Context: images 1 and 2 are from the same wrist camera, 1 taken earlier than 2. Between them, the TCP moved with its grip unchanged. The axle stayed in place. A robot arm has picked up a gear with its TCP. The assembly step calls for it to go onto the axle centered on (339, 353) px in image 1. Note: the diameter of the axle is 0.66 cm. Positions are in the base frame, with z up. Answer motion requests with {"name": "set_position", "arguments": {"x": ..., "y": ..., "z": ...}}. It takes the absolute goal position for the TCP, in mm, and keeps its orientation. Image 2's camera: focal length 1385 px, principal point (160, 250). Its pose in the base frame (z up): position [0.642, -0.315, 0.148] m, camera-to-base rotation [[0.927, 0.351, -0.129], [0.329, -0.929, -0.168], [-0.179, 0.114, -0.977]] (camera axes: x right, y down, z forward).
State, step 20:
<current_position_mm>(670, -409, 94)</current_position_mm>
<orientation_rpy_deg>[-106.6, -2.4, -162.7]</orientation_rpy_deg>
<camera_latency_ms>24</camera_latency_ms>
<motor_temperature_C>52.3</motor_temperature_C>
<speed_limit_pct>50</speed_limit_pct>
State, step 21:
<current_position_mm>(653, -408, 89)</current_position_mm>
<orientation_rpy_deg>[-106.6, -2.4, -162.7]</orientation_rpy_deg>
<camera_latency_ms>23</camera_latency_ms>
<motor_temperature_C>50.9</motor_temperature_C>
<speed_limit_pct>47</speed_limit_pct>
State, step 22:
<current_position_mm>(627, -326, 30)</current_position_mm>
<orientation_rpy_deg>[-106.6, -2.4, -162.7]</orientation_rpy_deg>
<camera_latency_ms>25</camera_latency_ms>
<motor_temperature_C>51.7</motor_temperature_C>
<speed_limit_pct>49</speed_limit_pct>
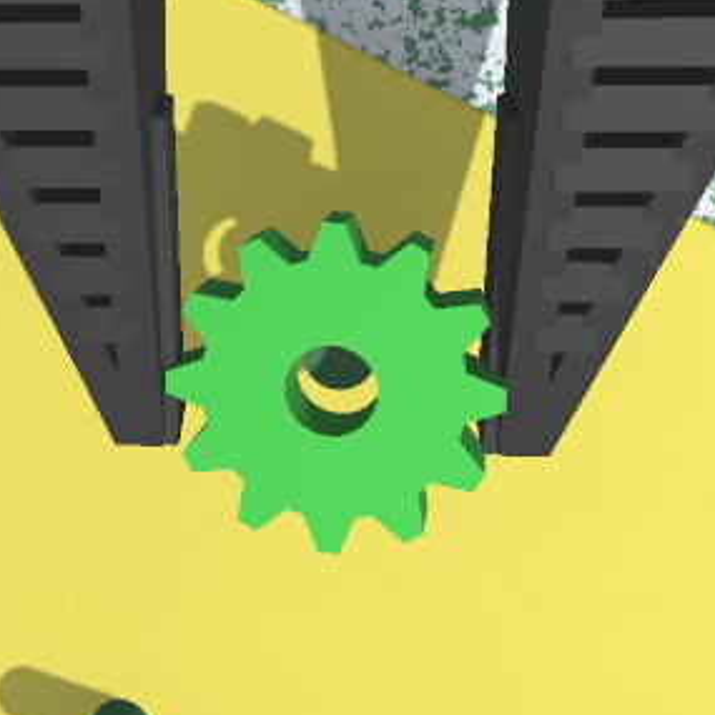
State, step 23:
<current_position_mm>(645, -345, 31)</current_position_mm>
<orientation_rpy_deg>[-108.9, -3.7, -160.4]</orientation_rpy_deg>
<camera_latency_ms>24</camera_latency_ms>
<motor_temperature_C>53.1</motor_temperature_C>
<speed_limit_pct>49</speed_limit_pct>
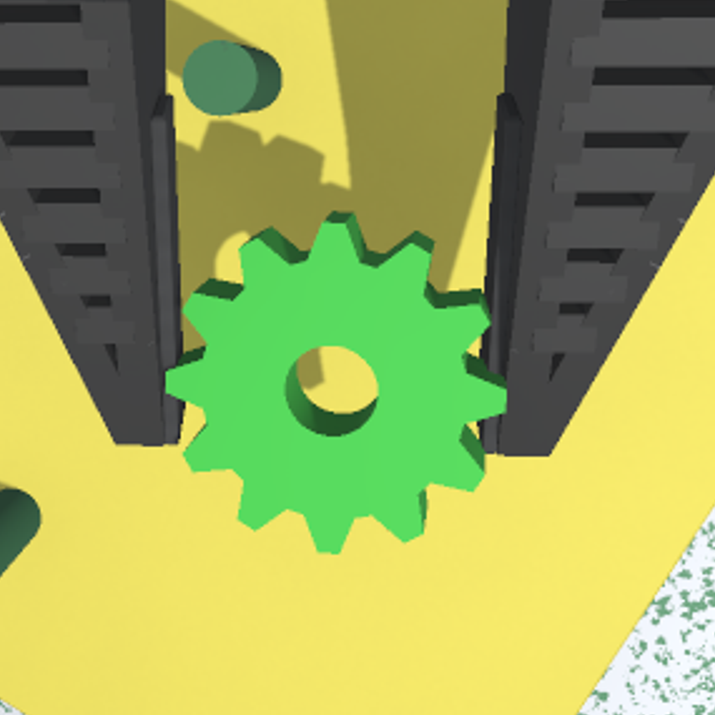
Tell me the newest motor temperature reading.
53.1 C

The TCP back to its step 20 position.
{"name": "set_position", "arguments": {"x": 670, "y": -409, "z": 94}}
